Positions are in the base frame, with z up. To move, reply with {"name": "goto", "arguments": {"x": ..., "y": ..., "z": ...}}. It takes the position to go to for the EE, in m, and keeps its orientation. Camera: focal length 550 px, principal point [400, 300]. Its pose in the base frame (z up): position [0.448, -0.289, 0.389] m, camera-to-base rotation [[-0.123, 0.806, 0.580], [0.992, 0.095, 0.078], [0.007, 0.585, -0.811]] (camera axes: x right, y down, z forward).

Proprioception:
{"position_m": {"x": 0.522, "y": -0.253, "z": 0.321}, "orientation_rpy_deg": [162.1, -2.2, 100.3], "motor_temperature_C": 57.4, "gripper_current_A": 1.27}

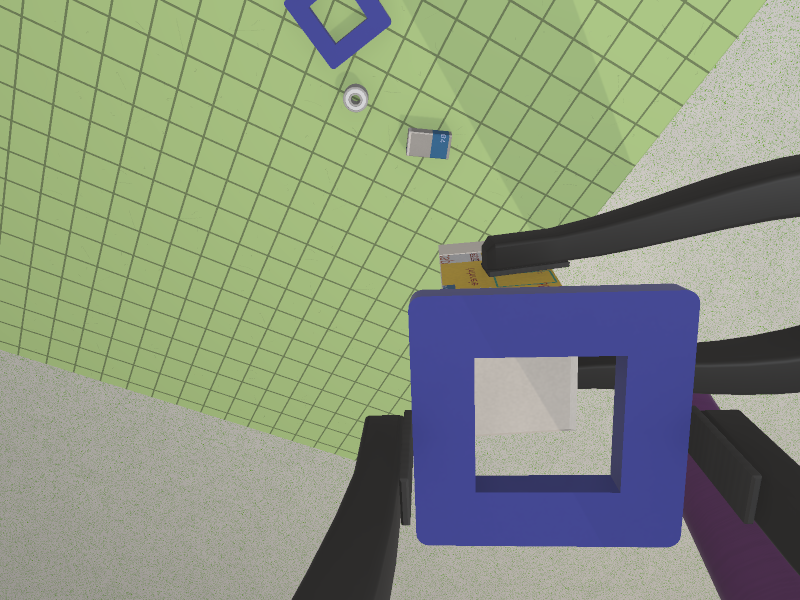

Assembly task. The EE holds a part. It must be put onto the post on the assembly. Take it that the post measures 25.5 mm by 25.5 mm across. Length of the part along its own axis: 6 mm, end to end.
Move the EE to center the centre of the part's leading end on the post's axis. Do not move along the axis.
{"name": "goto", "arguments": {"x": 0.524, "y": -0.255, "z": 0.321}}
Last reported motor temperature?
57.4 C
